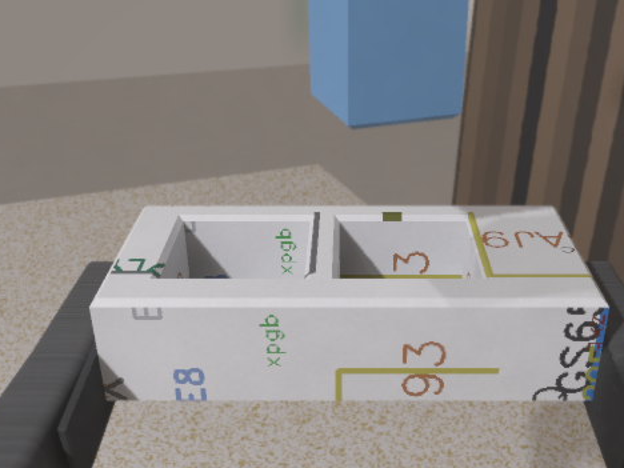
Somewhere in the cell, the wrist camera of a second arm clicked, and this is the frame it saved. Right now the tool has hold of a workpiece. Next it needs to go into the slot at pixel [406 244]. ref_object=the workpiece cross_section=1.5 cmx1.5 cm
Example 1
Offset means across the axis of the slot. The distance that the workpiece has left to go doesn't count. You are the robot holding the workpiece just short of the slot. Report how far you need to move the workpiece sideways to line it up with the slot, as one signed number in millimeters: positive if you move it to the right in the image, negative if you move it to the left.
+4.0 mm
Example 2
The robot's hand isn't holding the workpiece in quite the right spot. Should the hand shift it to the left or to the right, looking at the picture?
It should shift it to the right.
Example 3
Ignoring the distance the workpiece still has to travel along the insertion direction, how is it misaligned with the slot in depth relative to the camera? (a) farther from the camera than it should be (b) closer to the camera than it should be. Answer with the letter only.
b
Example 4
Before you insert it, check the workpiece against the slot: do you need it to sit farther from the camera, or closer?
Farther
